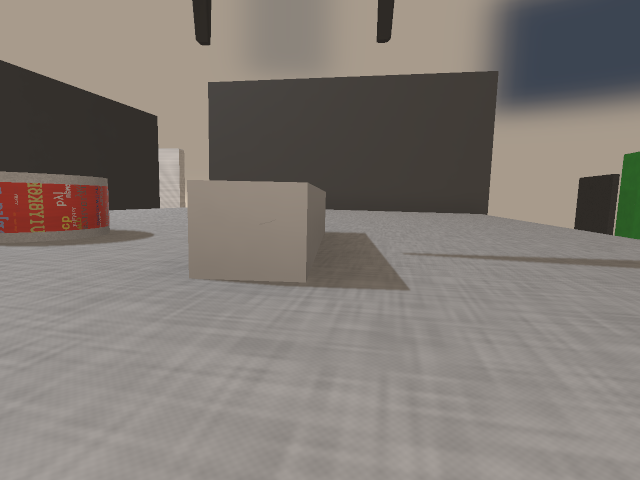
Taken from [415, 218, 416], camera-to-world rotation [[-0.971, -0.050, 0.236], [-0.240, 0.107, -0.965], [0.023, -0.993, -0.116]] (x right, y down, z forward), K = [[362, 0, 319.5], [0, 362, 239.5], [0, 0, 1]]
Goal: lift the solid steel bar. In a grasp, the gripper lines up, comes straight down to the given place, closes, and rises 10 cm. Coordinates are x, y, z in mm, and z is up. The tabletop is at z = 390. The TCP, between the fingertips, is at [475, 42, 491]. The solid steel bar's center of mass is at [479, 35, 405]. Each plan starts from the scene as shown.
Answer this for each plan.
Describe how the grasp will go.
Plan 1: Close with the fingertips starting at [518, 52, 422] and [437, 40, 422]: The fingers miss it, and close on air.
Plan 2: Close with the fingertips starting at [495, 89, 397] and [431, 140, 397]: It slips out of the fingers as they lift.
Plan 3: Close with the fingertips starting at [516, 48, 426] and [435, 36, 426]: The fingers miss it, and close on air.
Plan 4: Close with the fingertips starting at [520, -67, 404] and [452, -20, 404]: It slips out of the fingers as they lift.
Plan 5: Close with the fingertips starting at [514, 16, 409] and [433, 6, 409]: It swings in the fingers, since they grip too far from its center of mass.
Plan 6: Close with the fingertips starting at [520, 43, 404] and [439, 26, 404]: It's held firmly, and lifts cleanly.
